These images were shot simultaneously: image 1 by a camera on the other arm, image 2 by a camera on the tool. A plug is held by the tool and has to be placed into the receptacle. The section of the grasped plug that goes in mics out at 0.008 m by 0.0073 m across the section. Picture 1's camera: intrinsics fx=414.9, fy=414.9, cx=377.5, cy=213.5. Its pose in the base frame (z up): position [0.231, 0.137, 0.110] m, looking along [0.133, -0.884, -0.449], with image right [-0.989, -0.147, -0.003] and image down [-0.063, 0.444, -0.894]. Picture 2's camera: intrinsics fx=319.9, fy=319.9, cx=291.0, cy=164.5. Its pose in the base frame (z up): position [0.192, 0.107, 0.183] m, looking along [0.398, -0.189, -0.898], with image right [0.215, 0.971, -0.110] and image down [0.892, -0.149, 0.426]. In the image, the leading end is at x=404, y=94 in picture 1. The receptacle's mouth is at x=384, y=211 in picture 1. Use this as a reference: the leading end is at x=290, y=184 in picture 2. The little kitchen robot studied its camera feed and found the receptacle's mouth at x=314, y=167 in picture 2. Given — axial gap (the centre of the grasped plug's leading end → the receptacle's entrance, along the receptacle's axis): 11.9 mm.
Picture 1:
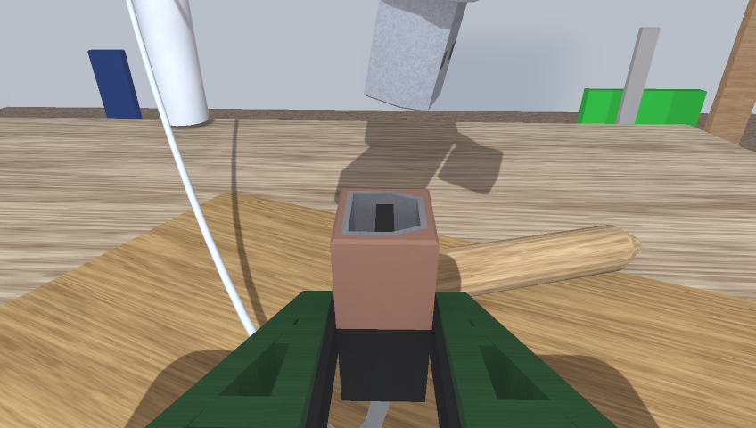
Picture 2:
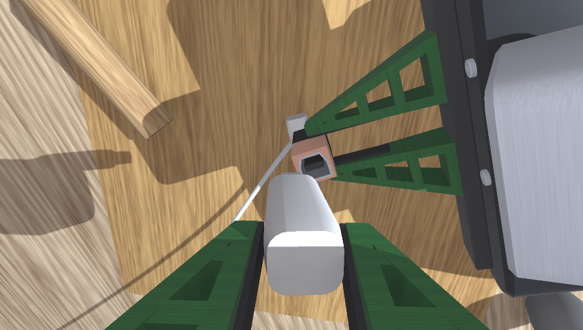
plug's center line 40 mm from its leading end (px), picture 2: x=301, y=240
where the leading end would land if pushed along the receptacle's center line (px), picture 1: x=401, y=184
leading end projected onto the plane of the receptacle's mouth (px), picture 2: x=292, y=167
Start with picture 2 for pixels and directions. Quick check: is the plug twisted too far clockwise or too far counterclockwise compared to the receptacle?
clockwise
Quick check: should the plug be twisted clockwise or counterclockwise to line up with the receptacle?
counterclockwise
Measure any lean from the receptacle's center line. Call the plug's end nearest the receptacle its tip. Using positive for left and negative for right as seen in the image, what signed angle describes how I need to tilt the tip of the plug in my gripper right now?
-5°
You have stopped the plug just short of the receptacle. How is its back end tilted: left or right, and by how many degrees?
Right, 5°
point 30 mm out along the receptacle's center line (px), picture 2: x=317, y=217
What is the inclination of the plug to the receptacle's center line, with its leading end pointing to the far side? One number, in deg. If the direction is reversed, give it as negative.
13
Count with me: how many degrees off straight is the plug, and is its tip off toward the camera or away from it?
13 degrees, away from the camera.
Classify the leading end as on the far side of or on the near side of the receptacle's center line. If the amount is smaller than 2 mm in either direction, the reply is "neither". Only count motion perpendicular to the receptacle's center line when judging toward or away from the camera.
neither
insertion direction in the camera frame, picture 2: [0.04, -0.40, 0.91]
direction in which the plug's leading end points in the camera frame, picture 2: [-0.05, -0.19, 0.98]
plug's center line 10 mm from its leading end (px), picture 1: x=426, y=3
